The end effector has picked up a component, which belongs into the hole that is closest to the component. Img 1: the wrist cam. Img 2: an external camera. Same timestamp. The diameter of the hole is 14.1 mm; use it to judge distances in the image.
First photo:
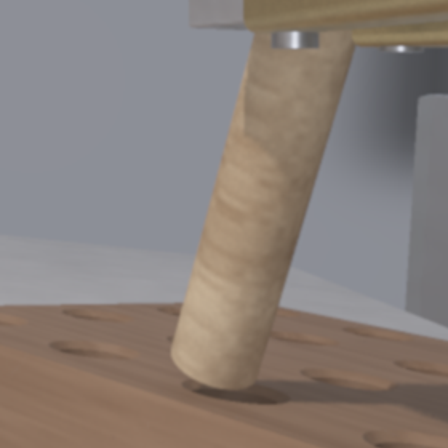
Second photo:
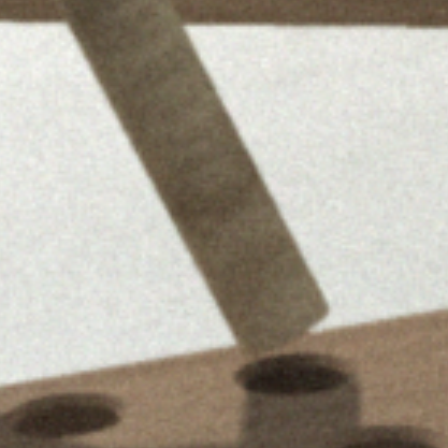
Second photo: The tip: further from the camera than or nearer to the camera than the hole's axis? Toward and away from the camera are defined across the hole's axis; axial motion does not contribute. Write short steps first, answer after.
The second photo: tip at (286, 330), hole at (295, 373)
The first photo: tip at (214, 362), hole at (235, 390)
Let g be the gap along the axis, d the offset away from the second photo's camera, and s the offset to the right in the second photo
s ≈ -0.9 mm
In the second photo it looks 5.8 mm out along the axis: 0.94 g + 0.33 d = 5.8
In the first photo it looks -3.5 mm across the axis (right is positive): -0.83 d - 0.56 s = -3.5
Solving: g = 4.5 mm, d = 4.8 mm
=> Further
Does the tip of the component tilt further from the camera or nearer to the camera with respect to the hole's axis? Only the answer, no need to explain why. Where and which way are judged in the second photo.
Nearer
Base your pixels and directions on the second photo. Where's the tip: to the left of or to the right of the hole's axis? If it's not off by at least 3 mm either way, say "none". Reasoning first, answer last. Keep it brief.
Tip at (286, 330), hole at (295, 373)
Gap along the axis ≈ 4.5 mm
Pushed straight in, it lands at (288, 362)
Its miss has a component of 6.6 px to the left
Scale that way ≈ 7.46 px/mm
Offset = 6.6 / 7.46 = 0.9 mm
=> none
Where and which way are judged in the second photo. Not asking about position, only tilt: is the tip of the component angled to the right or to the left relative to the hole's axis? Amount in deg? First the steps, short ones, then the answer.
Tip at (286, 330)
30 mm back along its center line: (182, 133)
If it were straight, that would be at (271, 112)
The difference has a component of 91.0 px to the left
At about 7.65 px/mm, that's 91.0 / 7.65 = 11.9 mm
Its rear end leans asin(11.9 / 30) = 23° that way, so its tip points to the right
=> Right, 23°
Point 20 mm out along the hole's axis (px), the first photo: (245, 261)
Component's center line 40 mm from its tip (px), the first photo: (281, 120)
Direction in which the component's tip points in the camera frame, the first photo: [-0.18, 0.93, 0.31]
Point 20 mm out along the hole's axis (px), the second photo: (286, 228)
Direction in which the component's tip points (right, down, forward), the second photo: [0.45, 0.85, 0.25]
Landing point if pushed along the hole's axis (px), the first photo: (211, 391)
